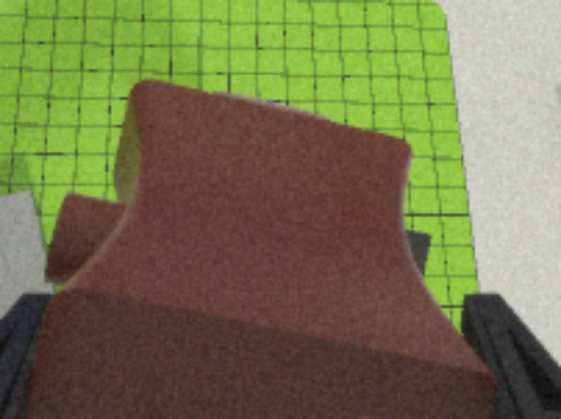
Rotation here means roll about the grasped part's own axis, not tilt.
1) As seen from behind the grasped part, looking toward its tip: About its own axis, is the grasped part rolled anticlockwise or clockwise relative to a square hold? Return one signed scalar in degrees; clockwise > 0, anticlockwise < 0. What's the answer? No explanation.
+15
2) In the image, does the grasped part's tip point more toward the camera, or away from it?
Away
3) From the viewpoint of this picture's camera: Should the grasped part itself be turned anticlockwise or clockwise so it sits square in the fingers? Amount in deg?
Anticlockwise, 15 deg
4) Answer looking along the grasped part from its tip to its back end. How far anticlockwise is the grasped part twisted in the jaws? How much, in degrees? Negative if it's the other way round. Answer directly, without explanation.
+15
